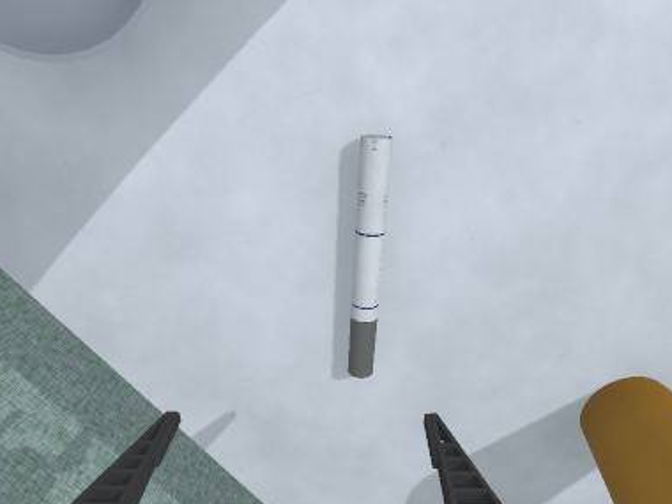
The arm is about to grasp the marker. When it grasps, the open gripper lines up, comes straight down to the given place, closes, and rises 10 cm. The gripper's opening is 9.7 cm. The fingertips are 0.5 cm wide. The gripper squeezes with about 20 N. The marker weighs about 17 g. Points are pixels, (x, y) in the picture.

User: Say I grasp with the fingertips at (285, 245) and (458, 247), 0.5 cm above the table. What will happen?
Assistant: It's held firmly, and lifts cleanly.
